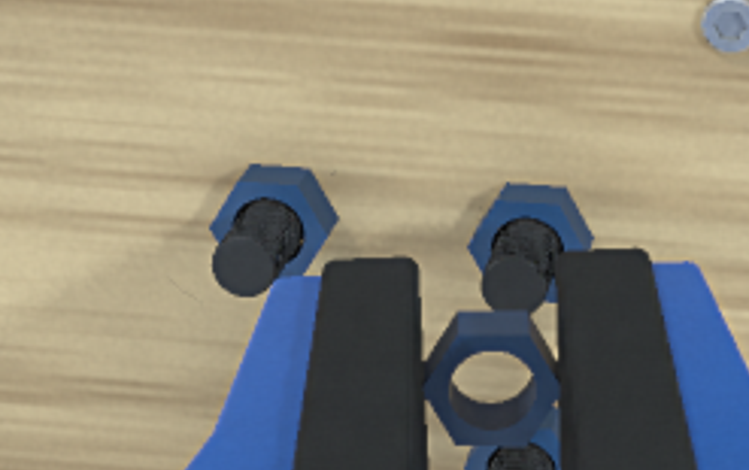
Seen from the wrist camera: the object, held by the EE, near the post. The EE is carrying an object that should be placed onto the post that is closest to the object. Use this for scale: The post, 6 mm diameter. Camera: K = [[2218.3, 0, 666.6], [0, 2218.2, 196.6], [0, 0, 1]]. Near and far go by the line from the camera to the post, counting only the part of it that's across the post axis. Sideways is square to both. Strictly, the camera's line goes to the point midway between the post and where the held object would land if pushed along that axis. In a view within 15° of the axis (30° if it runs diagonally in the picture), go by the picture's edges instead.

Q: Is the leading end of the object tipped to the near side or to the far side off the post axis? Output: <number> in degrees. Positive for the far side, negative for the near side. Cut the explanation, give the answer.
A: 4
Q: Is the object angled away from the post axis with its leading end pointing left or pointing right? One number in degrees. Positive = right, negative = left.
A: -9
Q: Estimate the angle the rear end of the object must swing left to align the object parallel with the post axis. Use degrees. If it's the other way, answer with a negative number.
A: 9
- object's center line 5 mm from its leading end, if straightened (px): [481, 390]
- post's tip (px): [513, 288]
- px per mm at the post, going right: 11.5
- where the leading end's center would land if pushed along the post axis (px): [520, 289]
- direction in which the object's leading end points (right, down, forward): [-0.09, -0.34, 0.94]
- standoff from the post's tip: 15.9 mm
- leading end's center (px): [491, 364]
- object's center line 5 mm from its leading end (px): [492, 390]
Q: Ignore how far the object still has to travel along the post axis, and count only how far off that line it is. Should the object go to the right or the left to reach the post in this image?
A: The left
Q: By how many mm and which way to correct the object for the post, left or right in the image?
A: 0.6 mm left
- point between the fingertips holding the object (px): [491, 369]
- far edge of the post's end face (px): [502, 316]
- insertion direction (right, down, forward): [0.08, -0.34, 0.94]
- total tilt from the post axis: 10 degrees
